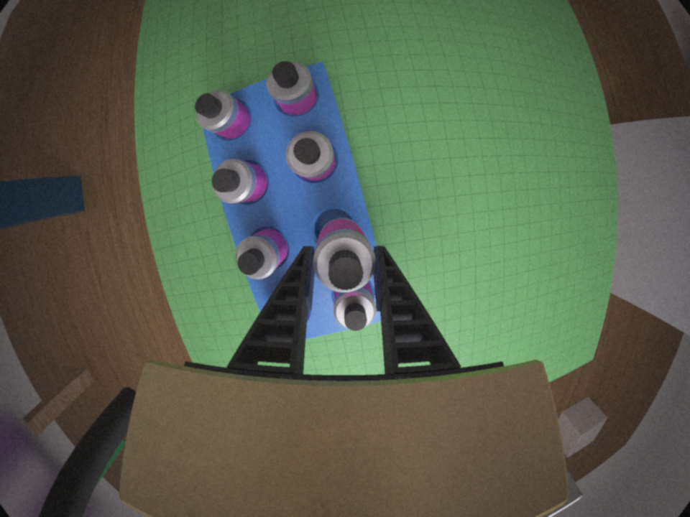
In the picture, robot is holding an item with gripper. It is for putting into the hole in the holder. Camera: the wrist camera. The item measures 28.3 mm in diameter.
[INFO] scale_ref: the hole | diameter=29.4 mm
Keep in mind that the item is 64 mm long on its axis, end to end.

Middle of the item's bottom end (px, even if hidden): (341, 239)
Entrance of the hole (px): (334, 229)
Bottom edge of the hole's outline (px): (334, 249)
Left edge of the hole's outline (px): (313, 229)
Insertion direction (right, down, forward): [0.00, -0.24, 0.97]
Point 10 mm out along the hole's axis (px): (333, 231)

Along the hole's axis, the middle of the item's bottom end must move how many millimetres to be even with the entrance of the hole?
Hard to tell from nearly end-on: about 17 to 36 mm. A side view would settle it.
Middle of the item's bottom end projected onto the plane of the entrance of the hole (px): (341, 234)
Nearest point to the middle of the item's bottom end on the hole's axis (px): (333, 234)

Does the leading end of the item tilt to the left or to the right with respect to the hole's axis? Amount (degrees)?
Left, 1.9 degrees

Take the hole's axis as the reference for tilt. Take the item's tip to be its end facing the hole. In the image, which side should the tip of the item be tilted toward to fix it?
Right

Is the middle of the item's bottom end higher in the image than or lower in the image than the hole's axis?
Lower

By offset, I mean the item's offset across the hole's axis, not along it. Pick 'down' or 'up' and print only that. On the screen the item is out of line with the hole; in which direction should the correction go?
up

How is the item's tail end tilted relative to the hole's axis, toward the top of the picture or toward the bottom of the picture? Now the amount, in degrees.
Down, 2.6 degrees

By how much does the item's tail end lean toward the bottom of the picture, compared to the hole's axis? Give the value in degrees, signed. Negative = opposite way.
2.6

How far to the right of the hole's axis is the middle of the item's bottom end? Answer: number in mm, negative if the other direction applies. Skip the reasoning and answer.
5

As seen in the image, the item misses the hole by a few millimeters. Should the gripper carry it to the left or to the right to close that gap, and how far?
To the left, 5 mm
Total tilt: 3.2 degrees
